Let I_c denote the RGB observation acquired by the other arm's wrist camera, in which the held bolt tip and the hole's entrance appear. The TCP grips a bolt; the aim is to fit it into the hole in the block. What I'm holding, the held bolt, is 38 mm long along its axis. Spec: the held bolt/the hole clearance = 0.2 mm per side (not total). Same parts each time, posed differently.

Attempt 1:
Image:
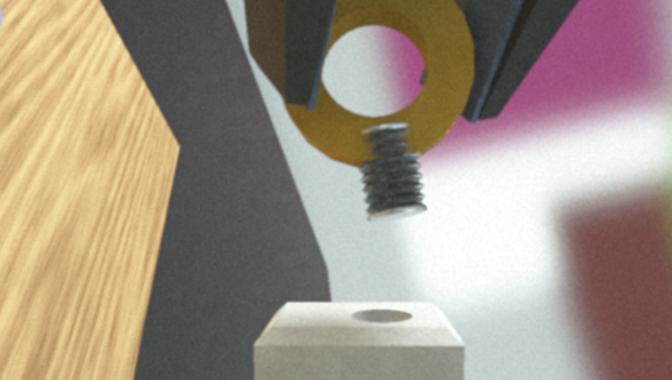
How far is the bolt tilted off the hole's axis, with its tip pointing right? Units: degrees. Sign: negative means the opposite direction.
9.6
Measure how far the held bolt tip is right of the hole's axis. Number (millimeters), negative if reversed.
2.4
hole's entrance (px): [381, 315]
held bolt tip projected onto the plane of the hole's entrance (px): [396, 321]

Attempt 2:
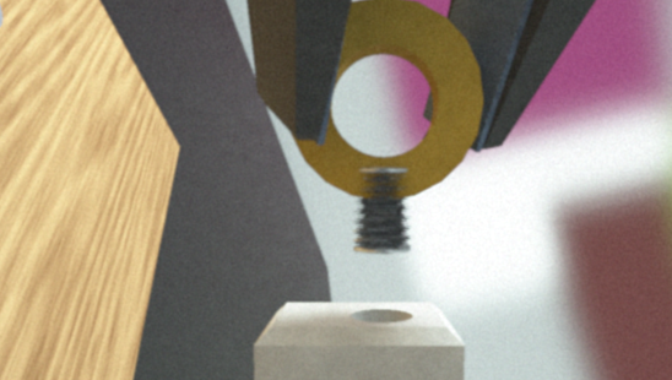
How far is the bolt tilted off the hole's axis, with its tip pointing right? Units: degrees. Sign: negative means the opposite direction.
-0.1
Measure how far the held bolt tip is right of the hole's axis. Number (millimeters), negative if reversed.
0.0
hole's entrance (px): [381, 315]
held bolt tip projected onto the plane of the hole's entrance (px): [381, 315]

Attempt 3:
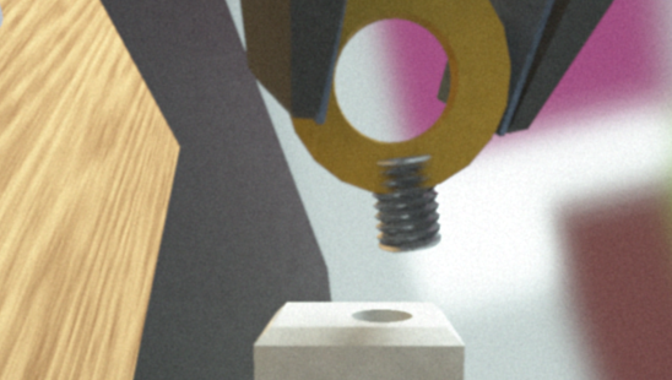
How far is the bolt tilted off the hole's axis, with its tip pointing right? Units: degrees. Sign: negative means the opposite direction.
6.3
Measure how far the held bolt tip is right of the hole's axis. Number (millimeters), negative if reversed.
4.3
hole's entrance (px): [381, 315]
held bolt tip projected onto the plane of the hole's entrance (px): [409, 325]

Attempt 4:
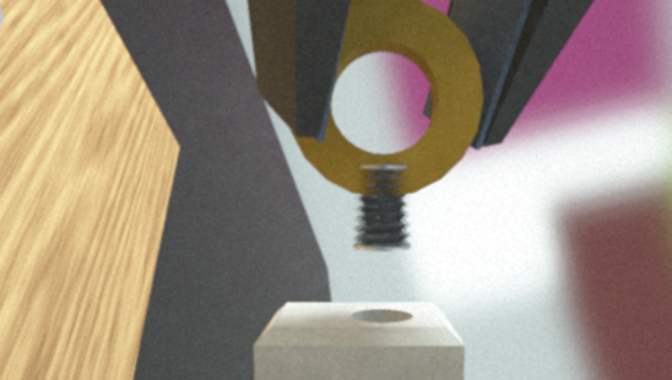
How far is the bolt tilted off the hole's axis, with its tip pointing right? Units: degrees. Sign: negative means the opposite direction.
0.0
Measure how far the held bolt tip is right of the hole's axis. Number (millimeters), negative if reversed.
0.0
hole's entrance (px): [381, 315]
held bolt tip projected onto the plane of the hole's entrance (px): [381, 315]

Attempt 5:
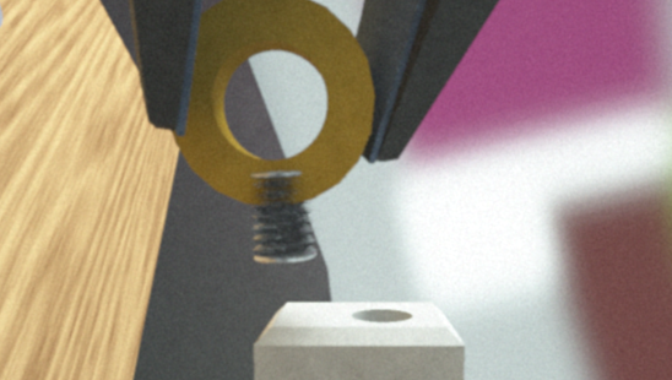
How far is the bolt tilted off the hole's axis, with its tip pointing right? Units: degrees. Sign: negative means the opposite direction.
3.3
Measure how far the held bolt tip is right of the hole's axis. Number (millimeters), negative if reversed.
-15.5
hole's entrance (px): [381, 315]
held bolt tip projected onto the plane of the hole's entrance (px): [286, 321]

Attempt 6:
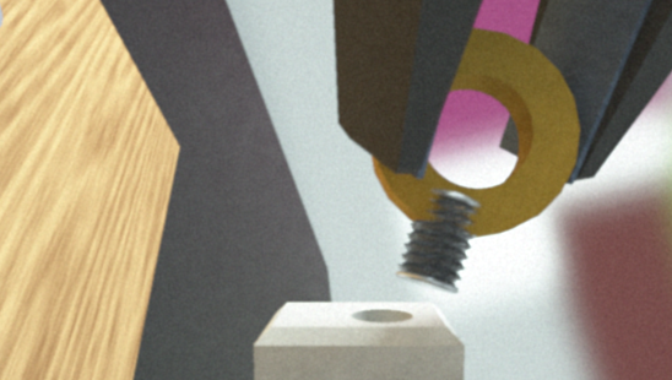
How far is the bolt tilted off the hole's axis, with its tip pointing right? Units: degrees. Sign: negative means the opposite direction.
-16.4
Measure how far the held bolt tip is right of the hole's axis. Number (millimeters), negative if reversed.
6.8
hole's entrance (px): [381, 315]
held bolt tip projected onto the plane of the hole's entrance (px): [425, 330]

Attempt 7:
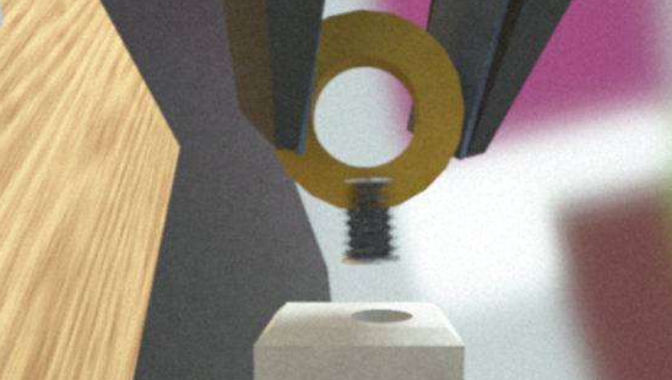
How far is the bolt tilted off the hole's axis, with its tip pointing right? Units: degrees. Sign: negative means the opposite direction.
2.5
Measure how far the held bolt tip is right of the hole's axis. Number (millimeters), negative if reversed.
-1.9
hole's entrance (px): [381, 315]
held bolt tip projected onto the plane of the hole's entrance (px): [370, 316]
